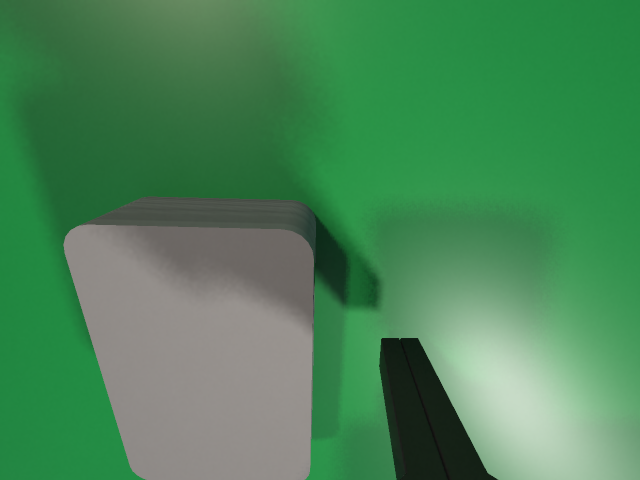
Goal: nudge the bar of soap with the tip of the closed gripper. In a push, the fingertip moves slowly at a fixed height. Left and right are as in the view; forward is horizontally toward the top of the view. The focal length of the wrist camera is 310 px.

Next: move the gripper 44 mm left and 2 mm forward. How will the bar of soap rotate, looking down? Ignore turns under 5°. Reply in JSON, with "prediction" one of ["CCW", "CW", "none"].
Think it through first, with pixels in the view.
The push goes from (398, 352) to (242, 346).
In the view, it goes mostly left.
The center of mass is at (221, 346).
The push's line passes through the center of mass.
Pushing left, through the center of mass, slides it with almost no turn.
Answer: {"prediction": "none"}
